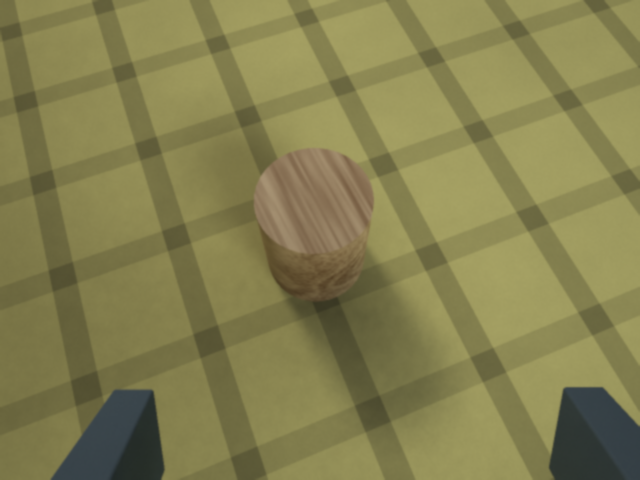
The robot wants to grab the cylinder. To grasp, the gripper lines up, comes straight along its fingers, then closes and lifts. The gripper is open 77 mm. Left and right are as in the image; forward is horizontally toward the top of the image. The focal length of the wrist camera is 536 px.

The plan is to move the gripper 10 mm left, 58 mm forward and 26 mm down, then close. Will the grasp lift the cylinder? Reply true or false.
true

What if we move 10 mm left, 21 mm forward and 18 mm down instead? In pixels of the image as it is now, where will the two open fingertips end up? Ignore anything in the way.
[150, 345] and [469, 343]

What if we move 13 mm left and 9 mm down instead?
[112, 435] and [478, 433]
